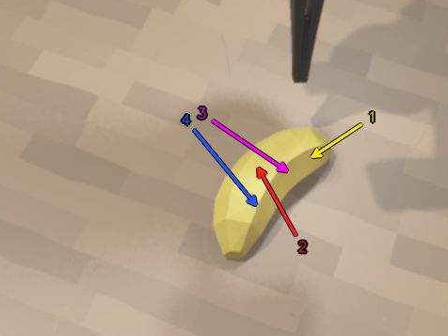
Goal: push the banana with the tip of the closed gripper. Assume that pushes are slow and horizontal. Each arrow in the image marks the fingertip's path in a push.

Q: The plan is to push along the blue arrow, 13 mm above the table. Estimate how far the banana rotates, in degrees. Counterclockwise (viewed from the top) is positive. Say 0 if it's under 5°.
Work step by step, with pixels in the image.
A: The push goes from (194, 130) to (255, 204).
In the image, it goes mostly down.
The center of mass is at (267, 179).
The push's line passes left of the center of mass.
Pushing down, left of the center of mass, turns it counterclockwise.
Answer: 34
